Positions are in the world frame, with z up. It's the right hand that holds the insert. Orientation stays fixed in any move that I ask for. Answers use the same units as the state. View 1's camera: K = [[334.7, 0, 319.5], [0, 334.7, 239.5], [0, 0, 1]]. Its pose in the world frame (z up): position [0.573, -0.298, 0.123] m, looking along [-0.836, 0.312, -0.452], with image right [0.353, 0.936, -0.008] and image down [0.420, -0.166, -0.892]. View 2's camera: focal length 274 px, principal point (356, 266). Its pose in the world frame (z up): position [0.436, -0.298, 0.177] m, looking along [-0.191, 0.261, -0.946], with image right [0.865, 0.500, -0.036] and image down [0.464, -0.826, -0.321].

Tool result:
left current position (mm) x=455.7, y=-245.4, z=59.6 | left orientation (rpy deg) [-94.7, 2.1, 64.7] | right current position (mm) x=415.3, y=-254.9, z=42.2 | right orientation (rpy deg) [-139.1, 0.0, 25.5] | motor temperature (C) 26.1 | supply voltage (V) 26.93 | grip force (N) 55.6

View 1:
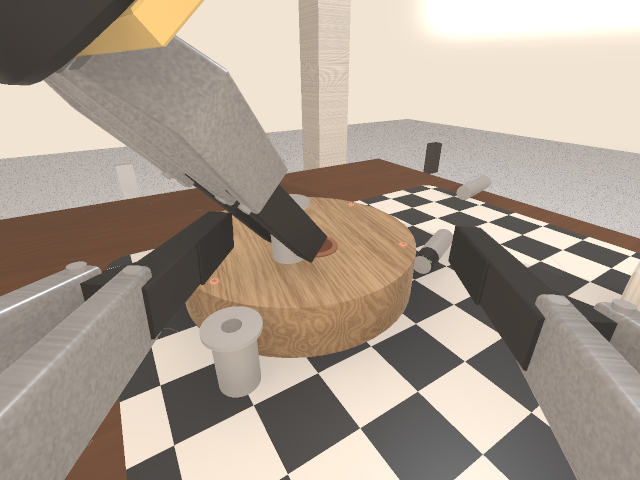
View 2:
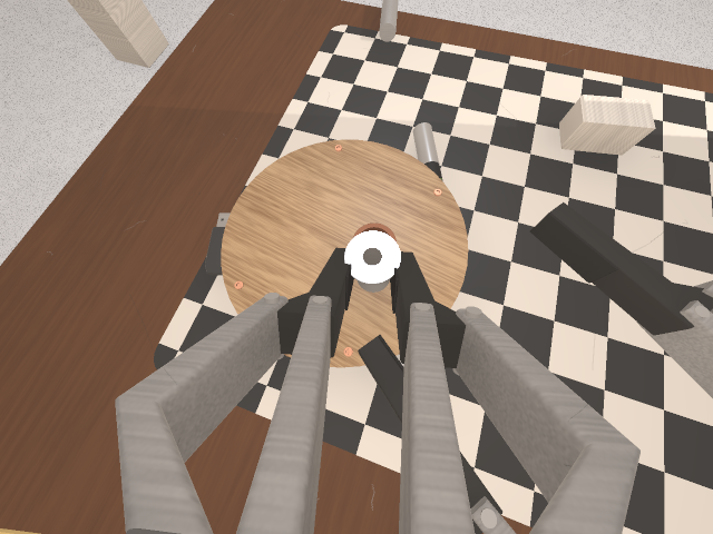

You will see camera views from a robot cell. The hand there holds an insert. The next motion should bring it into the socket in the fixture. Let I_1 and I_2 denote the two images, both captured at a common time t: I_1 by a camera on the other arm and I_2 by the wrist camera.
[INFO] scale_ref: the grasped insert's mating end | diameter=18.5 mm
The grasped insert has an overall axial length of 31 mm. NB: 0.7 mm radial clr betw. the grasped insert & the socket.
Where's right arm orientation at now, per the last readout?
[-139.1, 0.0, 25.5]
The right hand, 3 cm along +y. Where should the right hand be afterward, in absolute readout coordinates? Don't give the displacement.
x=415.3, y=-224.9, z=42.2
